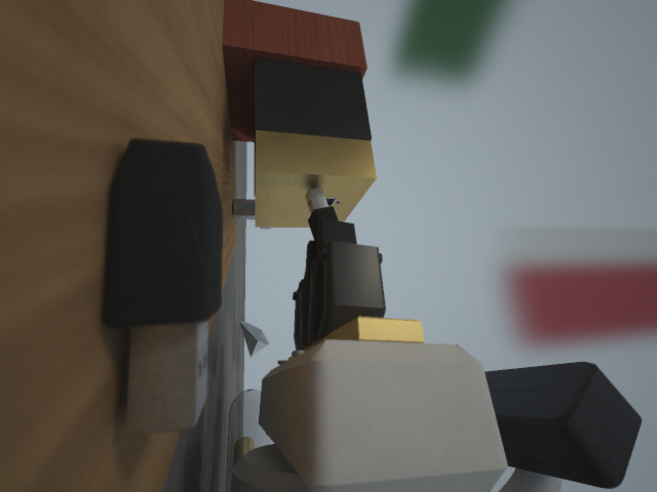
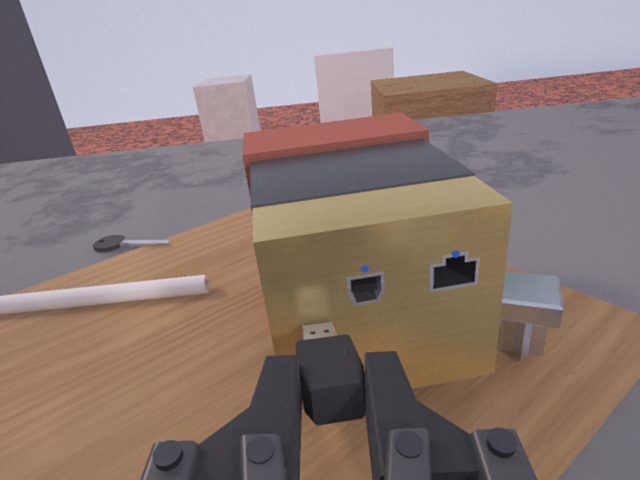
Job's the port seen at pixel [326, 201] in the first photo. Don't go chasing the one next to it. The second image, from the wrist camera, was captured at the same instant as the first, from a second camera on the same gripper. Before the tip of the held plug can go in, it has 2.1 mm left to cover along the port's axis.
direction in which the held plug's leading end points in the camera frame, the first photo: [-0.31, -0.92, 0.23]
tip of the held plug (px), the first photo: [312, 191]
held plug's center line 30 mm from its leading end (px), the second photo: [336, 395]
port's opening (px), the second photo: [366, 289]

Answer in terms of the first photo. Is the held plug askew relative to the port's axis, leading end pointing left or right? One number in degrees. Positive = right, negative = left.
-13
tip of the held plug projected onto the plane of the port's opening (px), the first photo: [312, 188]
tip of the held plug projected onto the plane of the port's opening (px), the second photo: [317, 331]

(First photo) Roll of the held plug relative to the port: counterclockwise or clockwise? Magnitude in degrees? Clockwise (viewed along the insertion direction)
clockwise, 3 degrees

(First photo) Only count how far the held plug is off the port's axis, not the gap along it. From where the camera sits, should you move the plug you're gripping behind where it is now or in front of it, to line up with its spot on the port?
Behind
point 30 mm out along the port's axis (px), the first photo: [331, 252]
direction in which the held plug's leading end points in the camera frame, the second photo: [-0.14, -0.22, 0.96]
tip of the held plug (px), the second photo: [318, 336]

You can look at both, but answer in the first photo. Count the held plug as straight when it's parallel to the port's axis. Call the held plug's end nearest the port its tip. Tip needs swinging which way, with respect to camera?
Away from the camera.
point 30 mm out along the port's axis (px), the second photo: [399, 366]
